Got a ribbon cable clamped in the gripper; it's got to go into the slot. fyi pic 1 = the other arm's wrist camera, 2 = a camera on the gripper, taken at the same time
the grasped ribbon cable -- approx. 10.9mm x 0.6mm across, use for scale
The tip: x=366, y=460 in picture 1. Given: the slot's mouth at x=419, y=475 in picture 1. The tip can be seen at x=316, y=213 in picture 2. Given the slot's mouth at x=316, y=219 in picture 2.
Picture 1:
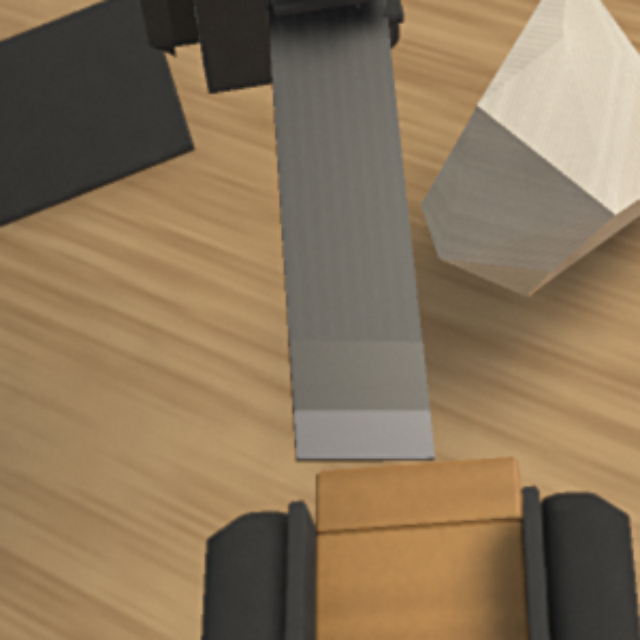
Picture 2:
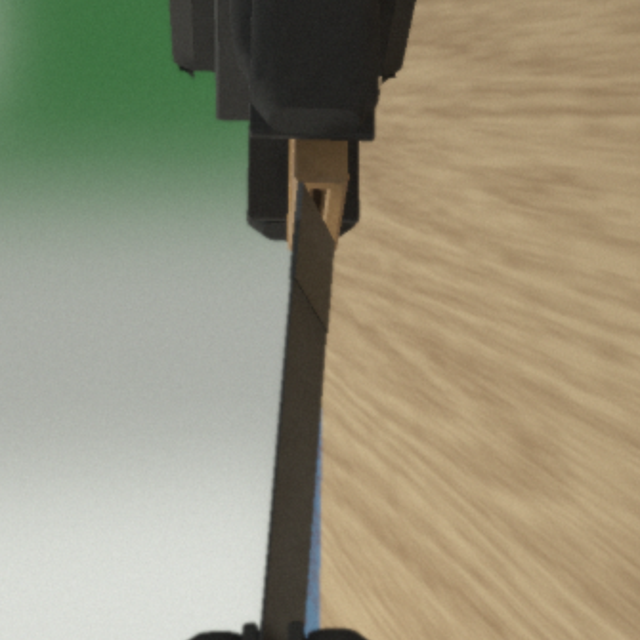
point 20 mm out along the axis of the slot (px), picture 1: x=412, y=252
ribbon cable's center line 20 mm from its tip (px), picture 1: x=346, y=233
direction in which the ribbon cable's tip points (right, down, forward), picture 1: [0.11, 0.88, -0.47]
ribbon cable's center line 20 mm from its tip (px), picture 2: x=301, y=405
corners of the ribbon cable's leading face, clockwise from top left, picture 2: x=297, y=182, x=303, y=181, x=335, y=242, x=329, y=242
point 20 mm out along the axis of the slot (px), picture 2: x=315, y=411
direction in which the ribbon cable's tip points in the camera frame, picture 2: [0.08, -0.92, 0.38]
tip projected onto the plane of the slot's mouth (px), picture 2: x=316, y=199
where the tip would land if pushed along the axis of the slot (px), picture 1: x=366, y=477
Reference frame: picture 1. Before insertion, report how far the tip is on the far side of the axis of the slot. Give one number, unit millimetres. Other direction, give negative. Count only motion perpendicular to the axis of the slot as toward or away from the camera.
0
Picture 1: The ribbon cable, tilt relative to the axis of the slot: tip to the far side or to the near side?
far side
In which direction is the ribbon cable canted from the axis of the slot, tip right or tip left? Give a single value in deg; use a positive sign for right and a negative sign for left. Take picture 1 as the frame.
4
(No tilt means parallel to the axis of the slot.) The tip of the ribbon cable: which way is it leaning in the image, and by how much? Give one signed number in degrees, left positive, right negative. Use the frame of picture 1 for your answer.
-4°
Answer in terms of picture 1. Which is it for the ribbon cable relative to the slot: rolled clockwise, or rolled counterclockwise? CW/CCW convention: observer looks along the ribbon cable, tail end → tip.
counterclockwise
